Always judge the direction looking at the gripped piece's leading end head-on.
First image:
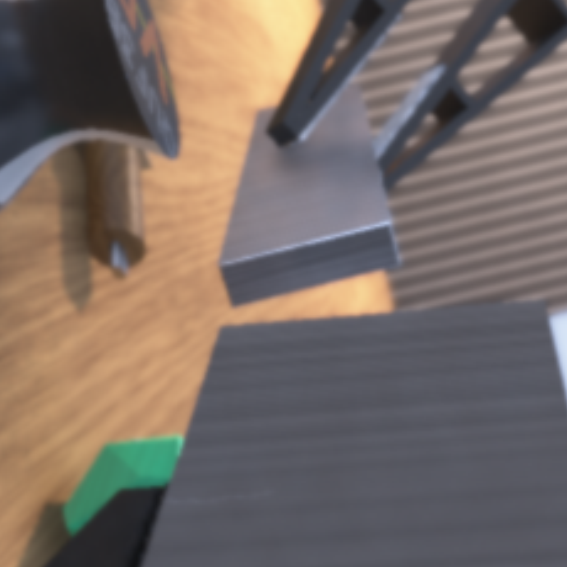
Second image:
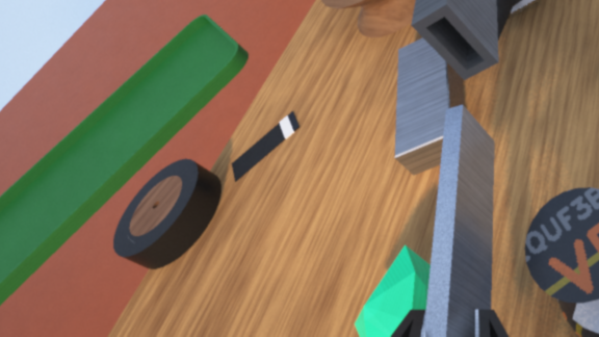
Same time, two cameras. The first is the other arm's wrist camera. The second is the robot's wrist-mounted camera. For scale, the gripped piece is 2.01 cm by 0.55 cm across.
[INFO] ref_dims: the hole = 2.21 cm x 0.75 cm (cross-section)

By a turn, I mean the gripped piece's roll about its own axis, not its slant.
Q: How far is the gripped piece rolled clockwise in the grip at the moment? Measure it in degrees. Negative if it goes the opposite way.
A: 28
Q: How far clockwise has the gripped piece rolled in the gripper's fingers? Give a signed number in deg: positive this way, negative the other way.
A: 28
